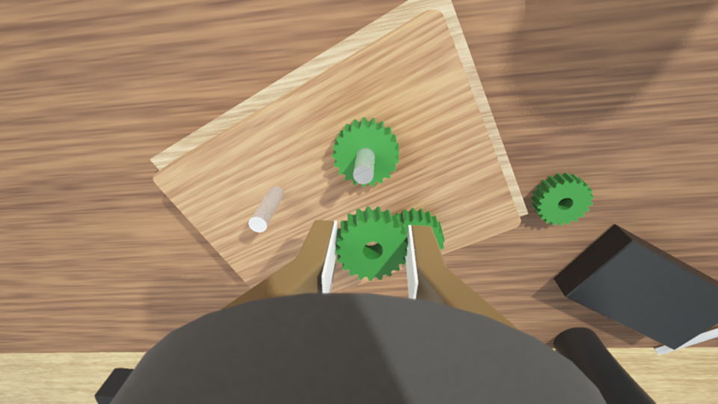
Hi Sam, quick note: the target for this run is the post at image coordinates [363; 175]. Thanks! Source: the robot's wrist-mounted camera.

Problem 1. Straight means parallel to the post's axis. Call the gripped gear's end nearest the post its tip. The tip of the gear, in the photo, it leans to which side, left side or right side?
left

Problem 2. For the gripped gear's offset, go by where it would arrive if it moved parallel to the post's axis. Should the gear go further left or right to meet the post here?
left

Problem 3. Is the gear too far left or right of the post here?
right

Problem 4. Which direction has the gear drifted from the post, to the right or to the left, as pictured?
It has drifted to the right.

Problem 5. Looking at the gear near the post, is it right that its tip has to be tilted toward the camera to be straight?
Yes

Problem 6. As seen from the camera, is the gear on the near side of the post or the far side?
far
